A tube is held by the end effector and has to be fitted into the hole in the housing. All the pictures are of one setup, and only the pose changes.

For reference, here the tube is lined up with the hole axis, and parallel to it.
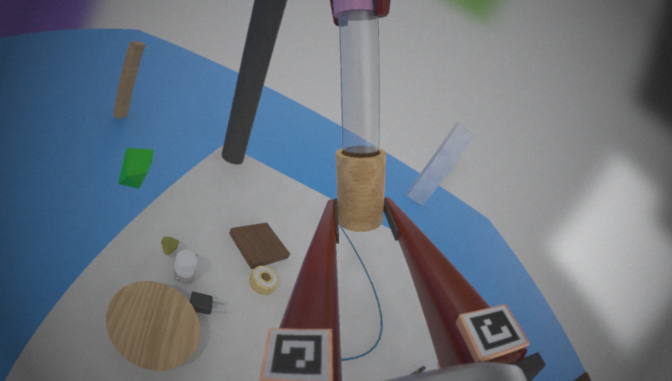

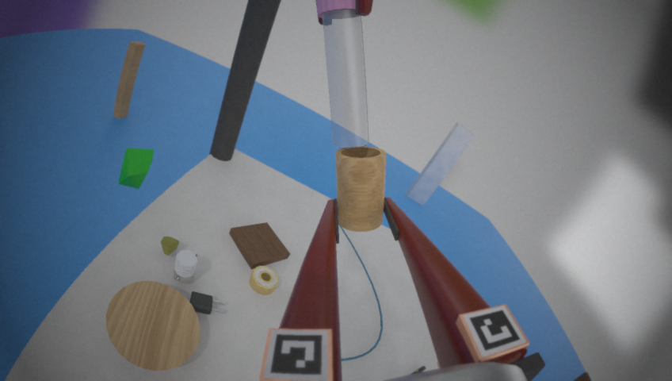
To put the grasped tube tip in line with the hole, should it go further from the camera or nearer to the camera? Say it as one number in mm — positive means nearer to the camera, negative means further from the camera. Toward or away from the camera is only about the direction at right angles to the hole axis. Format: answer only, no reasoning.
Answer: 5.5
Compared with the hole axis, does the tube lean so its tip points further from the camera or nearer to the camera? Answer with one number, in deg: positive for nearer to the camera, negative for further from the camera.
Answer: -2.0
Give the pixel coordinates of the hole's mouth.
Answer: (360, 152)
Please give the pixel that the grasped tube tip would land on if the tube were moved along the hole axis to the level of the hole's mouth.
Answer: (351, 149)

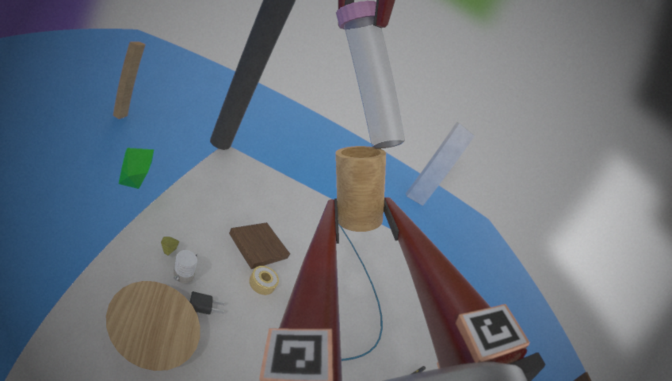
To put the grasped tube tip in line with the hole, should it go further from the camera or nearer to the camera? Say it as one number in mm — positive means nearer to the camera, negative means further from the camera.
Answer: 12.6
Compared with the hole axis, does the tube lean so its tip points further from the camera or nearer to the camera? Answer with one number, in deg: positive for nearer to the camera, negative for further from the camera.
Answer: 0.6
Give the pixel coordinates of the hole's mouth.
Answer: (360, 152)
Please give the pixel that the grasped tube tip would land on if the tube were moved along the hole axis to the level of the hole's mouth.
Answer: (388, 147)

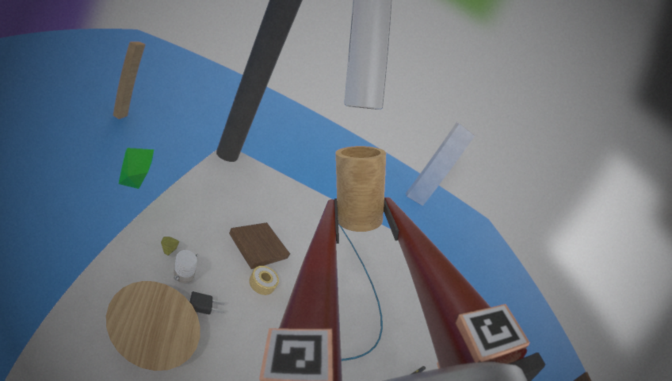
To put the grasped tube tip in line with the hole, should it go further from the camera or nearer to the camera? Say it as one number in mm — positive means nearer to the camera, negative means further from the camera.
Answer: -1.6
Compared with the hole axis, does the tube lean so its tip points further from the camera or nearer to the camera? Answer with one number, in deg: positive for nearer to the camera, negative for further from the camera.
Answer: 4.0
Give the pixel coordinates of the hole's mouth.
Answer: (360, 152)
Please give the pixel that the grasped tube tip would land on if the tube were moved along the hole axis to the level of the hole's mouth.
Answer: (363, 152)

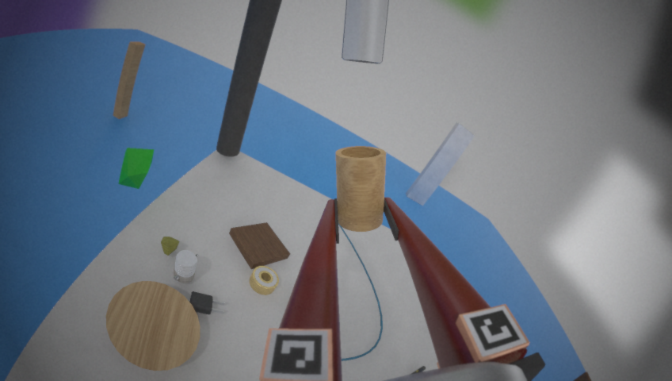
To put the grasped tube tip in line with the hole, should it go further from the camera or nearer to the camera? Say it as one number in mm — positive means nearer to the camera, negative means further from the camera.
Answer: -6.5
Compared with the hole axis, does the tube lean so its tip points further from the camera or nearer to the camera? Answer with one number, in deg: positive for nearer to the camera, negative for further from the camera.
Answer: -7.7
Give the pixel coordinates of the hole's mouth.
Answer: (360, 152)
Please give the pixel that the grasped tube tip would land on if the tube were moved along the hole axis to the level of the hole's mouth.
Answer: (362, 155)

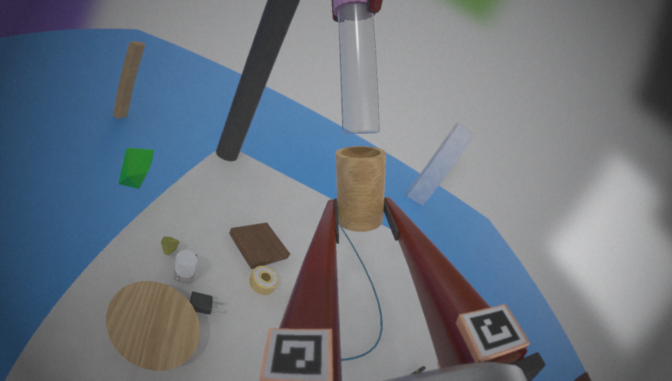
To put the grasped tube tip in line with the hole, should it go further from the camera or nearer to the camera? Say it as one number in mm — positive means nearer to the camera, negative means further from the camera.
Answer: 0.5
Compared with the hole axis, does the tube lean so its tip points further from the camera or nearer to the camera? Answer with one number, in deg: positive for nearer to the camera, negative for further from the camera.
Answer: 13.7
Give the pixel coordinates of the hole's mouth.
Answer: (360, 152)
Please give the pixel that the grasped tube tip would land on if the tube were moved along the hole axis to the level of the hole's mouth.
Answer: (361, 151)

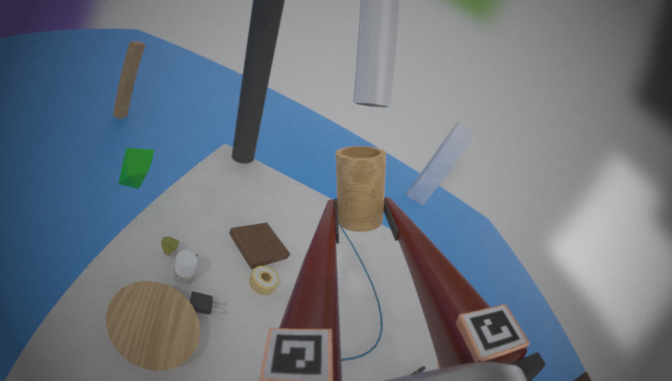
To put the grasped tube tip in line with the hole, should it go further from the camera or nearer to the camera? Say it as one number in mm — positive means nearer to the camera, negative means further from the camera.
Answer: 5.3
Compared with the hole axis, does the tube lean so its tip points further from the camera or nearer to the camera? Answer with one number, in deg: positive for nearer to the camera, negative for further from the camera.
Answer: -0.6
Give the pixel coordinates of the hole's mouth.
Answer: (360, 152)
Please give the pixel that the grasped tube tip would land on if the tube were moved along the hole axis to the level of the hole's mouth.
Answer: (371, 149)

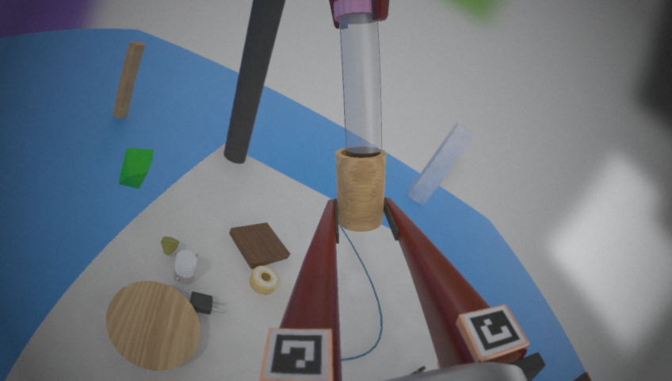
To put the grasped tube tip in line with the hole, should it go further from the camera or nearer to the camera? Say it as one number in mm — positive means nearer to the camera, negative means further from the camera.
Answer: 1.6
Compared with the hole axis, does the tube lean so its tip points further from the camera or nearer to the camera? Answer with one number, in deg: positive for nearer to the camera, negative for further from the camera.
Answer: 1.5
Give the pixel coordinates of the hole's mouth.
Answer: (360, 152)
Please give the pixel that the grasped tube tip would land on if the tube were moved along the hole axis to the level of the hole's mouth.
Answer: (363, 151)
